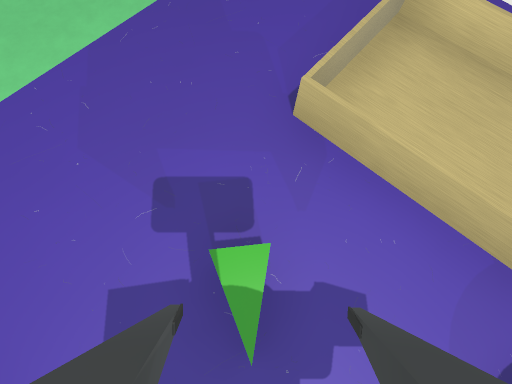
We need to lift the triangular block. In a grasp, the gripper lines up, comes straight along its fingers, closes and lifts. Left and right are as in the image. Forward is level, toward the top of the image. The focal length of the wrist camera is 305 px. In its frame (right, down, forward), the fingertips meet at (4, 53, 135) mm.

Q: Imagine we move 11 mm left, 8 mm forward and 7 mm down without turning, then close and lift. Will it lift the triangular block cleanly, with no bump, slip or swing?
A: No.
